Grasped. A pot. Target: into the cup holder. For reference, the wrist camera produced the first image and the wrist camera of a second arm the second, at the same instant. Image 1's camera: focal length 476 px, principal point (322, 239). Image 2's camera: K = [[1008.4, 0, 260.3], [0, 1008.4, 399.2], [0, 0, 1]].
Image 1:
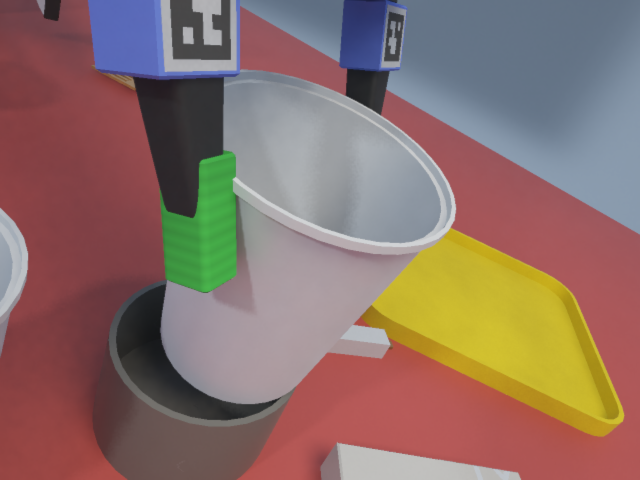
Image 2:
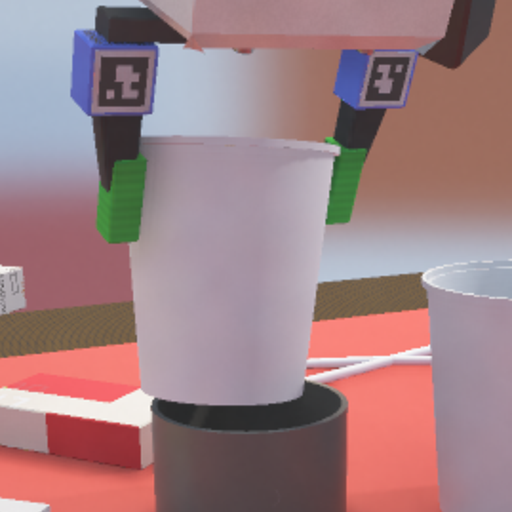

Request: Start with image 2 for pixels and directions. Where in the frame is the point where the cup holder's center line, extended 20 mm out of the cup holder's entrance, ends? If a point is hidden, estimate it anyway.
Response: (248, 334)
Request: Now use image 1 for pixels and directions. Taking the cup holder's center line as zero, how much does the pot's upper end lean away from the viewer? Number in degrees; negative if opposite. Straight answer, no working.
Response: -7
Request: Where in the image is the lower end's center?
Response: (240, 332)
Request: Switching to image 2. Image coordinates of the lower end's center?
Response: (222, 390)
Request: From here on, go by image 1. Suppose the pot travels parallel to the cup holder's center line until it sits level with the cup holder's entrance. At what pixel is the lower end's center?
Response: (237, 339)
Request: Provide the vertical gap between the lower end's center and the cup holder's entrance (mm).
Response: 3.3 mm
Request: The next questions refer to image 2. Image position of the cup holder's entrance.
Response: (249, 401)
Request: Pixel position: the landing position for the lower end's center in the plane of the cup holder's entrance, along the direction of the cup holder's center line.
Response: (222, 400)
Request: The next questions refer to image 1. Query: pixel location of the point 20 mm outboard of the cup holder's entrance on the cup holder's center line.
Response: (230, 292)
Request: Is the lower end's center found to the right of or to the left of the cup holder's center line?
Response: Right
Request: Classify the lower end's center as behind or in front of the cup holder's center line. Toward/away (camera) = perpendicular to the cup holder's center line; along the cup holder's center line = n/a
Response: Behind
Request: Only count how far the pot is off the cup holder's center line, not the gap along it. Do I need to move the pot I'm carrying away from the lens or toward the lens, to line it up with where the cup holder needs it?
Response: I need to move it toward the lens.
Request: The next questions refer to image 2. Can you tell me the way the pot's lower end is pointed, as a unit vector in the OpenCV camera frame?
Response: [-0.03, 0.98, 0.19]
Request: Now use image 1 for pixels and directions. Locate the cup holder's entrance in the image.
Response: (212, 341)
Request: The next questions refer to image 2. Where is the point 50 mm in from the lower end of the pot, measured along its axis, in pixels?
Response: (226, 215)
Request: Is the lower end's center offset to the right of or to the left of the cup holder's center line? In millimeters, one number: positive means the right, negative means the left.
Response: -7.8
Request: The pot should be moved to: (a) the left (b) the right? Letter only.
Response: b
